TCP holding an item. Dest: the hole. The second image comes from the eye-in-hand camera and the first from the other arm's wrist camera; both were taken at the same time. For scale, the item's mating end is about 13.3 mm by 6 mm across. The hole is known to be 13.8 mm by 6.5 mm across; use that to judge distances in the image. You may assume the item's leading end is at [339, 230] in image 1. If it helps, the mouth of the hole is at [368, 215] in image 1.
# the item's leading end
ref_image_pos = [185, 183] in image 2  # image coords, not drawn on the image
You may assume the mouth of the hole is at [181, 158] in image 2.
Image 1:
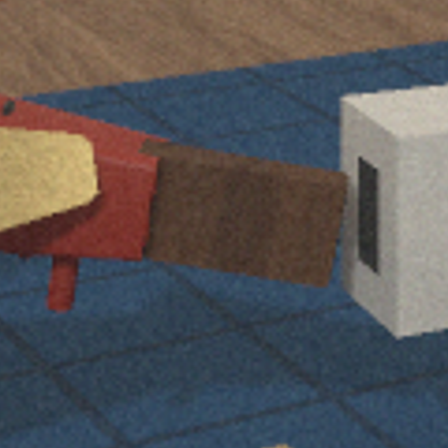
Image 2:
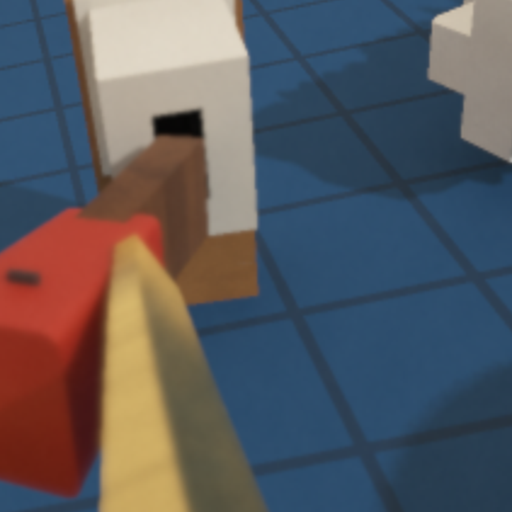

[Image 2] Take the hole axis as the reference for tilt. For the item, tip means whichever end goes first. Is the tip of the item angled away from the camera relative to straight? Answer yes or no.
yes

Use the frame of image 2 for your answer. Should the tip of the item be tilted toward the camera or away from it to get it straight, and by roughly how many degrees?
Toward the camera, 13°

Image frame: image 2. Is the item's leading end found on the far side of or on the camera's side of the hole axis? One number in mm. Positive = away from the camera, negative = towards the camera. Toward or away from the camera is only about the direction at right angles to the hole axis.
+1.5

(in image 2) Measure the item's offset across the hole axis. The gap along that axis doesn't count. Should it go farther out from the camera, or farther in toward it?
Farther in toward the camera, 1.5 mm.

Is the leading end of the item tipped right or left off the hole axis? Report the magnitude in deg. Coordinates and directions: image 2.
25° right

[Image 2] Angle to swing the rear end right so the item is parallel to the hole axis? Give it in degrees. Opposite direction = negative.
+25

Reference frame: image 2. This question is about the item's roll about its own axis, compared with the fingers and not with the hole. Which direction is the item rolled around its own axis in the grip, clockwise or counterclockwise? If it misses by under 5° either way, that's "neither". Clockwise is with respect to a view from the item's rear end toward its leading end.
Clockwise
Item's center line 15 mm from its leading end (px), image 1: [216, 210]
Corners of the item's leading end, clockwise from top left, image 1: [349, 176], [332, 270], [328, 285], [345, 190]
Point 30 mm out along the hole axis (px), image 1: [127, 250]
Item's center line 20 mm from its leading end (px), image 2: [124, 254]
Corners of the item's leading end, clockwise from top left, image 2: [161, 136], [204, 138], [208, 230], [168, 225]
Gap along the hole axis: 3.8 mm
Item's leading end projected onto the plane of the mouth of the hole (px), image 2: [181, 168]
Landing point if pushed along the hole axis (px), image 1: [368, 226]

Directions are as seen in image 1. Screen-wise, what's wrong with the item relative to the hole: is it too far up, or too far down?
It's too far down on the screen.

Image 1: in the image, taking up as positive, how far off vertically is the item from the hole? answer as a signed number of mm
-1.4 mm
